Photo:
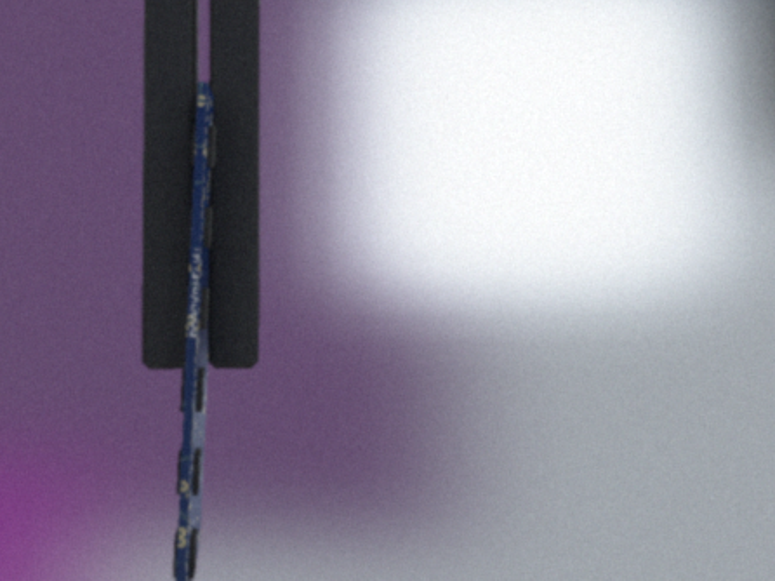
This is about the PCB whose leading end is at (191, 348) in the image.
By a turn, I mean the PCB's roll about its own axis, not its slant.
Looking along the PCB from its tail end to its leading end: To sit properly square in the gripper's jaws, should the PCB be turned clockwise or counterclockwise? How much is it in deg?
clockwise, 2 deg
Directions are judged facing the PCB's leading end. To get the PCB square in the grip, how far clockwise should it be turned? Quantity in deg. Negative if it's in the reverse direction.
-2
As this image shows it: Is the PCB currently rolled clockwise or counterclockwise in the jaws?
clockwise
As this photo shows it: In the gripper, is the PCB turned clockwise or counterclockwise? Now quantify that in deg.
clockwise, 2 deg
